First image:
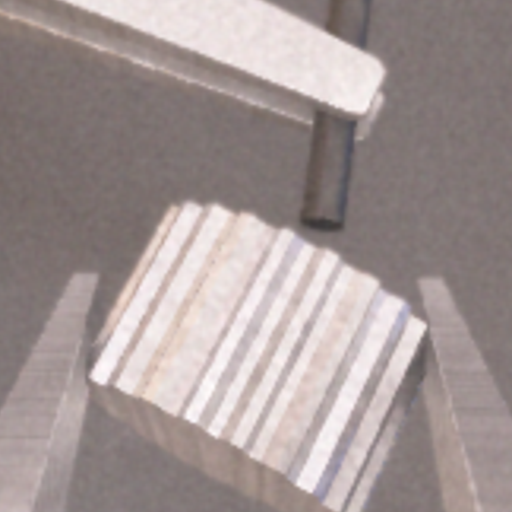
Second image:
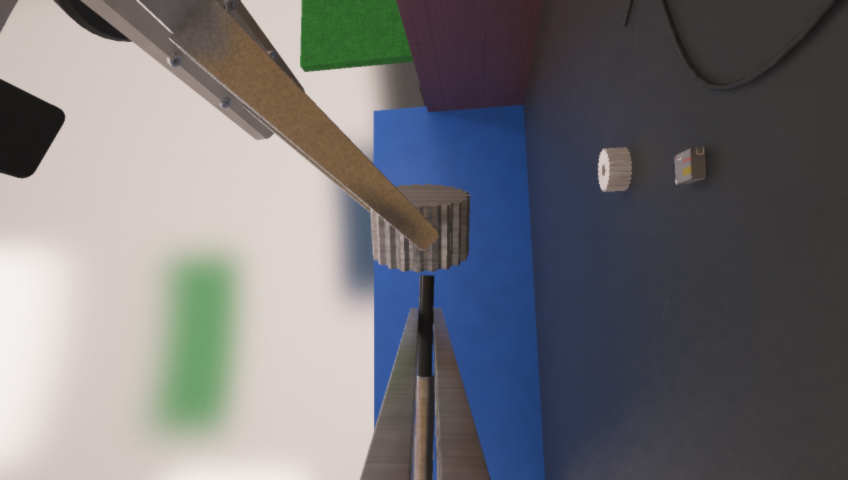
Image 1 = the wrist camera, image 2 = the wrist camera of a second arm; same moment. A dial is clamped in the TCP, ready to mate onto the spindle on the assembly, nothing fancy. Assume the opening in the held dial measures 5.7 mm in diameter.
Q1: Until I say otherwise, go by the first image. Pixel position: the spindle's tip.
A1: (321, 224)
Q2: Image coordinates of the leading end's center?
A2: (300, 282)
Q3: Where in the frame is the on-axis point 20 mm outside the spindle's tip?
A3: (300, 392)
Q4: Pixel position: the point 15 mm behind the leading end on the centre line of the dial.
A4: (240, 399)
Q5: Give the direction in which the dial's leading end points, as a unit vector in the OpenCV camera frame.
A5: [0.46, -0.81, 0.37]
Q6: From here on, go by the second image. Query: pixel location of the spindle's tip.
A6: (427, 275)
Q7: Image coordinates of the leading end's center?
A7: (420, 253)
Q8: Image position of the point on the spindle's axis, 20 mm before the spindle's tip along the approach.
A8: (428, 221)
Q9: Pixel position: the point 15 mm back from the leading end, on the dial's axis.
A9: (420, 213)
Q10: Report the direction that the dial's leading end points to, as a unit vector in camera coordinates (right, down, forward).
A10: [0.01, 0.94, 0.34]
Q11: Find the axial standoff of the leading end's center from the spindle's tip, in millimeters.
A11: 8.0
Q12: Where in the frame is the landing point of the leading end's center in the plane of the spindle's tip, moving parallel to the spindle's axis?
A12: (420, 275)
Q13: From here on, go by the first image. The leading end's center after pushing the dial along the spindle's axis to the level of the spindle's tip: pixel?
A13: (308, 216)
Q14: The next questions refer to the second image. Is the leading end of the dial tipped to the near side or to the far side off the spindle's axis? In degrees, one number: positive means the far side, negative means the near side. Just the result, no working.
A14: 19
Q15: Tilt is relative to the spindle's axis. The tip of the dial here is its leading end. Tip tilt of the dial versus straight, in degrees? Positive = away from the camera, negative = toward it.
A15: +19°
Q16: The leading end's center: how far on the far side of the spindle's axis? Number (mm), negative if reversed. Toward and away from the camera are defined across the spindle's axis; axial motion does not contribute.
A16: -1.5
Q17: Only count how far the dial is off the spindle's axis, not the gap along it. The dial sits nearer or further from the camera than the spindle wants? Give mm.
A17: Nearer, 1.5 mm.
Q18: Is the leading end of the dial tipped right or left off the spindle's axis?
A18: right
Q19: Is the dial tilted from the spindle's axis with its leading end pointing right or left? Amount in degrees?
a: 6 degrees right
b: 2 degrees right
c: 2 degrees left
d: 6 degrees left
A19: b
